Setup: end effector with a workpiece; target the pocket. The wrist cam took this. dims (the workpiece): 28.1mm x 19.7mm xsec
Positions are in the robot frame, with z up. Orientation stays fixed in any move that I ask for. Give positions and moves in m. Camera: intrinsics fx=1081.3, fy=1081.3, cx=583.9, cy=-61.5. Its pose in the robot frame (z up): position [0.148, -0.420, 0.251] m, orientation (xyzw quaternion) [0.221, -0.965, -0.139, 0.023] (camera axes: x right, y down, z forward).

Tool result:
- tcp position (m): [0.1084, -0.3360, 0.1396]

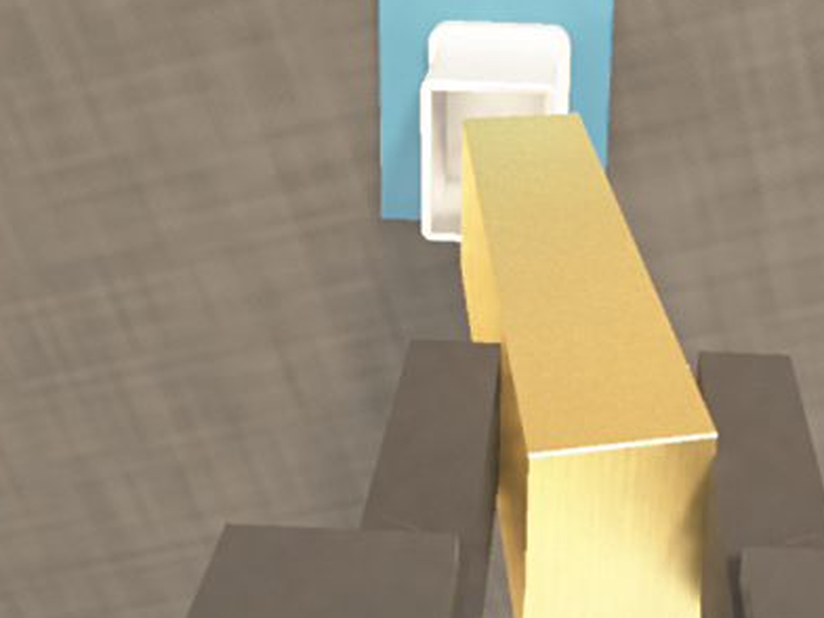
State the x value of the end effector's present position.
0.1084 m

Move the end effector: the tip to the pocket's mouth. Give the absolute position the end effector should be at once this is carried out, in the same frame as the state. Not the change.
[0.1140, -0.3322, 0.1290]
